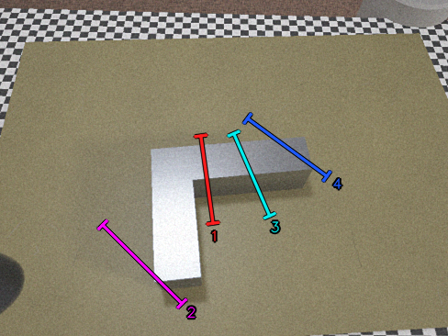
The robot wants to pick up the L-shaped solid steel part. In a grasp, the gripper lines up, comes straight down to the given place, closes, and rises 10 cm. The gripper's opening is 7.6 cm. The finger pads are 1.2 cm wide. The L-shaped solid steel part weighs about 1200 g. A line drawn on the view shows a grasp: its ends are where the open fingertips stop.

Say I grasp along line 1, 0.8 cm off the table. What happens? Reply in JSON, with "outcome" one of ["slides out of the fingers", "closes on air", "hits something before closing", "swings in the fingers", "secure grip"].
{"outcome": "secure grip"}
